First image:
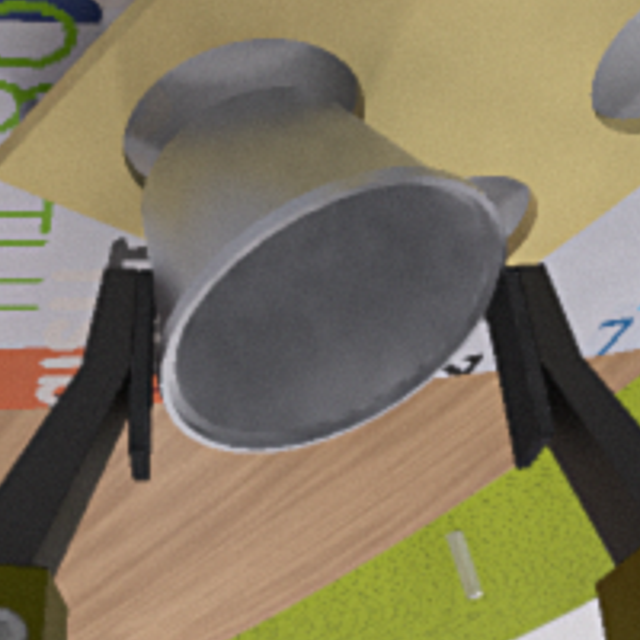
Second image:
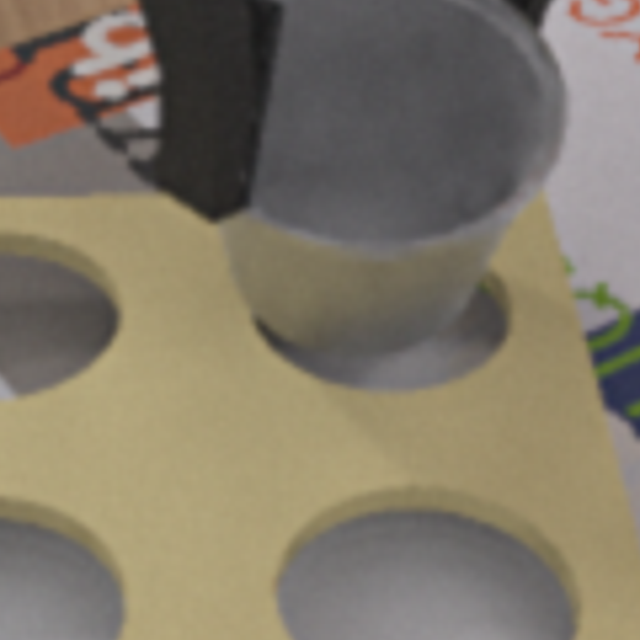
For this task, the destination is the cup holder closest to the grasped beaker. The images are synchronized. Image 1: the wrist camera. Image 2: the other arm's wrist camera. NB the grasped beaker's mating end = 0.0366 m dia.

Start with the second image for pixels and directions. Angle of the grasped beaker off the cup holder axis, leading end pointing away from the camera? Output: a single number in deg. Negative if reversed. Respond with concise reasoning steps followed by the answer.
If it were straight, the grasped beaker would be seen about 53° from end-on
It's seen about 40° from end-on
Its rear end leans 53 - 40 = 13° closer to the camera, so its leading end points farther from the camera
=> 13
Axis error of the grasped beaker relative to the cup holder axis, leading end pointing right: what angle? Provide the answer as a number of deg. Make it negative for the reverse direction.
-1
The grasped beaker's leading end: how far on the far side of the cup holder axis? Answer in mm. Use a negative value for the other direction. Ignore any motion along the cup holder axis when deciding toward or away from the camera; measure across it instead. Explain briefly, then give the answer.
The second image: leading end at [353, 255], cup holder at [380, 304]
The first image: leading end at [253, 186], cup holder at [246, 134]
Let g be the gap along the axis, d the offset away from the second image's camera, and s the offset to the right in the second image
s ≈ -4.6 mm
In the second image it looks 6.6 mm out along the axis: 0.78 g + 0.63 d + 0.01 s = 6.6
In the first image it looks -1.4 mm across the axis (right is positive): -0.91 d - 0.42 s = -1.4
Solving: g = 5.6 mm, d = 3.7 mm
=> 3.7
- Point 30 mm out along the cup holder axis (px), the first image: [295, 292]
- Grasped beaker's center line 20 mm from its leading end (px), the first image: [307, 271]
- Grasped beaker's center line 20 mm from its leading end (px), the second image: [364, 161]
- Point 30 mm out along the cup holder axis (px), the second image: [399, 129]
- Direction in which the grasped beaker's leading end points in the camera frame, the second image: [0.02, 0.47, 0.88]
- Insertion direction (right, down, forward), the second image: [0.01, 0.65, 0.76]
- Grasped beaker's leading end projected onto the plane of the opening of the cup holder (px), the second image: [351, 286]
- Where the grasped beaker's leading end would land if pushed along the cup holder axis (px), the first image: [245, 160]
